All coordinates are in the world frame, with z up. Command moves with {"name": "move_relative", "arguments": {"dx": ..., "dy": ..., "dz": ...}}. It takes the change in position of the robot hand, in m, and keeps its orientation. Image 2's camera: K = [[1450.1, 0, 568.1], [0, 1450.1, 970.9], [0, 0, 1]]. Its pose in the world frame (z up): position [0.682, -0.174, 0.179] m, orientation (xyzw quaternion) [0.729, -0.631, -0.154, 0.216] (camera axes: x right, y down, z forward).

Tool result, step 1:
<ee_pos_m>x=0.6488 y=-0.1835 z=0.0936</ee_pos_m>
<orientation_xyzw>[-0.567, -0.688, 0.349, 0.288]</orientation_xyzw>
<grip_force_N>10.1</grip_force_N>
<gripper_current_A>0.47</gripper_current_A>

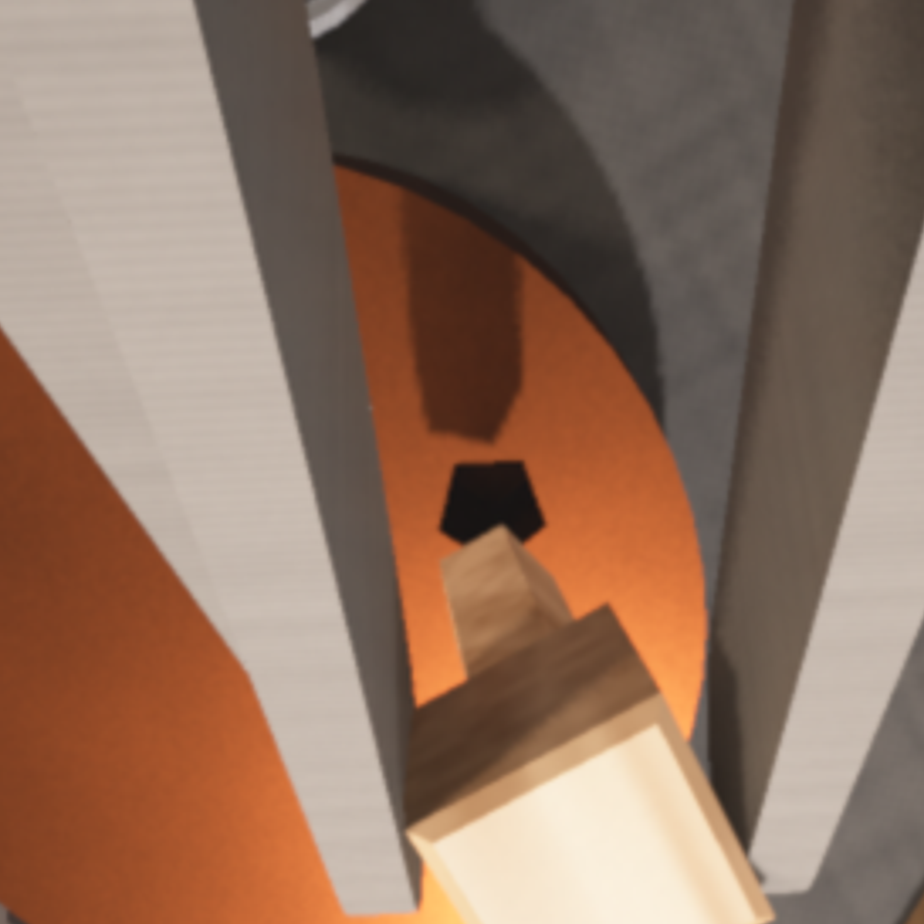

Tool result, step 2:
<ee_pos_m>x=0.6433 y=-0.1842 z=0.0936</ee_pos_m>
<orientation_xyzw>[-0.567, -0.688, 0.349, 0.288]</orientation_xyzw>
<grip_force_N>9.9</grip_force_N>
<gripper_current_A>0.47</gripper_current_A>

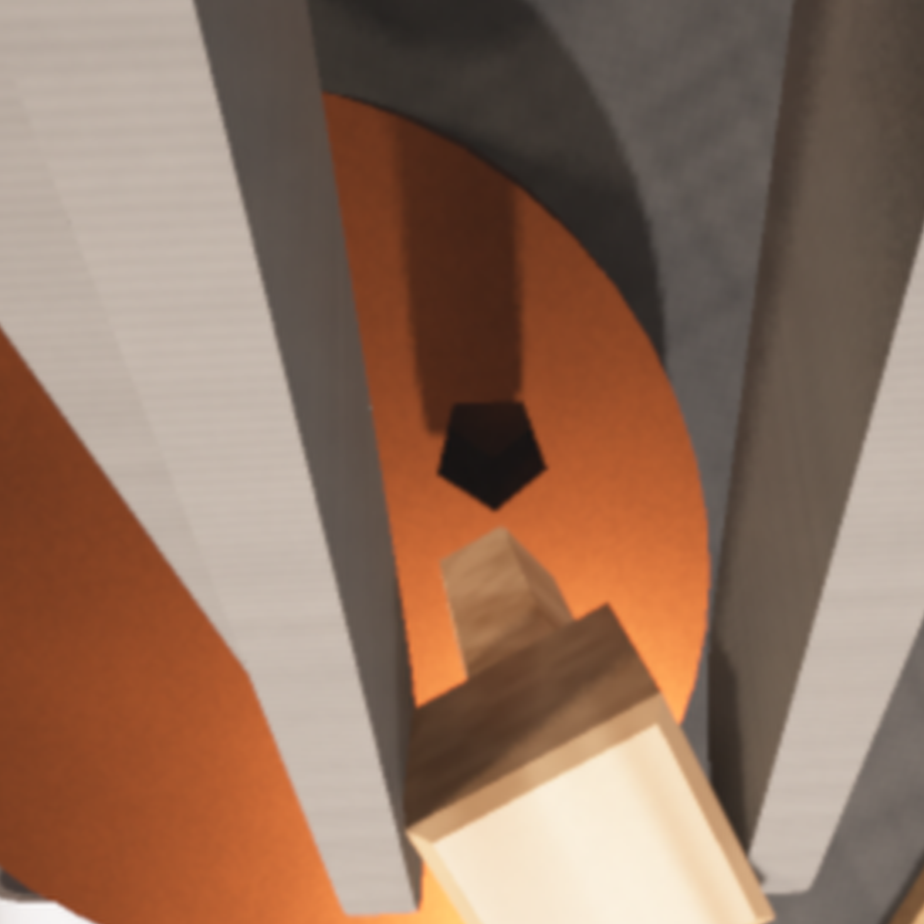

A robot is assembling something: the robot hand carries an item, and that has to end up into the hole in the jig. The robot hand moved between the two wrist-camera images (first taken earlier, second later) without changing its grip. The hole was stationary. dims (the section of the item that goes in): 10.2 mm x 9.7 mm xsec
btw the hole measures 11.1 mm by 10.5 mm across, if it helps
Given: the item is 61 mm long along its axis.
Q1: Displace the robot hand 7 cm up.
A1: {"name": "move_relative", "arguments": {"dx": 0.0000, "dy": 0.0000, "dz": 0.0700}}
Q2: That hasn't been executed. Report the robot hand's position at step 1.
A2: x=0.6488 y=-0.1835 z=0.0936
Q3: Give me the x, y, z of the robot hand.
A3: x=0.6433 y=-0.1842 z=0.0936
